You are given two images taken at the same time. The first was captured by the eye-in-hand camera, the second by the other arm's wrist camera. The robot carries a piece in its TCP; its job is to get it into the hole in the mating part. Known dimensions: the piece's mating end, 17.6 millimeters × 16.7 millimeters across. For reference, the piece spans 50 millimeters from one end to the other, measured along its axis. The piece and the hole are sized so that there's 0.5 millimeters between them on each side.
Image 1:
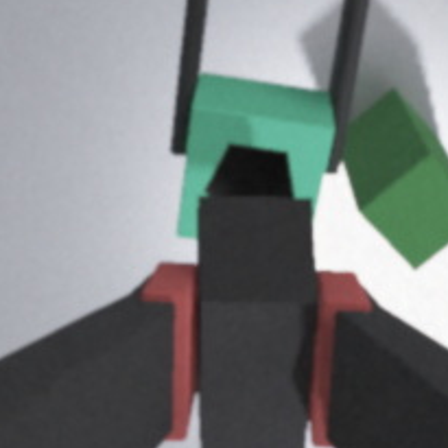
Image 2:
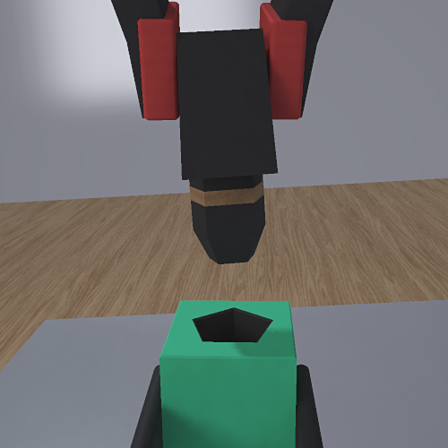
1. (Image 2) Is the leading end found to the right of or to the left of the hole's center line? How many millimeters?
0 mm
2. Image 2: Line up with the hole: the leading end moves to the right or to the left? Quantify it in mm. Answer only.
0 mm
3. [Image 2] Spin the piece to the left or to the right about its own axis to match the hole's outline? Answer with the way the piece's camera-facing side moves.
Left
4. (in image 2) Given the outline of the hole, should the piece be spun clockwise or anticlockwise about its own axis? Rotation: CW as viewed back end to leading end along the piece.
Clockwise
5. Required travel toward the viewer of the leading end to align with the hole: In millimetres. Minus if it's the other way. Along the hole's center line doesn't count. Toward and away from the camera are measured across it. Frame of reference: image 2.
4
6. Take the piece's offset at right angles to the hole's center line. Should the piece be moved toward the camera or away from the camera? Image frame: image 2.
toward the camera
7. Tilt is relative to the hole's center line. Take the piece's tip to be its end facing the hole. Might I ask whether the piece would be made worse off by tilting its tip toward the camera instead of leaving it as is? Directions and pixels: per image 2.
Yes
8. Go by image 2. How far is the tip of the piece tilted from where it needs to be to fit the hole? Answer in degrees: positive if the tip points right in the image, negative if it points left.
+3°
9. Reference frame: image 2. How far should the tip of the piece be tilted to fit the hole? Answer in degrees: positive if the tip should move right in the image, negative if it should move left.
-3°
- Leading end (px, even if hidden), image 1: x=247, y=232
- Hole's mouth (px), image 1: x=252, y=184
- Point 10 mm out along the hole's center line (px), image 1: x=251, y=203
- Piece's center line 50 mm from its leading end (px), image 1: x=256, y=393
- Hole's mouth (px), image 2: x=231, y=325
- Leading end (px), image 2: x=232, y=257
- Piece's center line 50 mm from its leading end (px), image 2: x=217, y=42
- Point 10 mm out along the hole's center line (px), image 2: x=231, y=286
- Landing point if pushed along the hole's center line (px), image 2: x=232, y=318
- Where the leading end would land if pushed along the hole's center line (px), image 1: x=249, y=199
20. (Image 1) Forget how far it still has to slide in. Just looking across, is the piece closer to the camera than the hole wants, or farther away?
farther away
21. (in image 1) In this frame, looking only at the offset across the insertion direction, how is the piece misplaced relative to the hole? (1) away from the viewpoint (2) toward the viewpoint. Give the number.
1
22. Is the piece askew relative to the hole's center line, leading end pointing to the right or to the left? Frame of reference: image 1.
Left
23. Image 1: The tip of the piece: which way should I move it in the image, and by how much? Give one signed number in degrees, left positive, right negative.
-3°
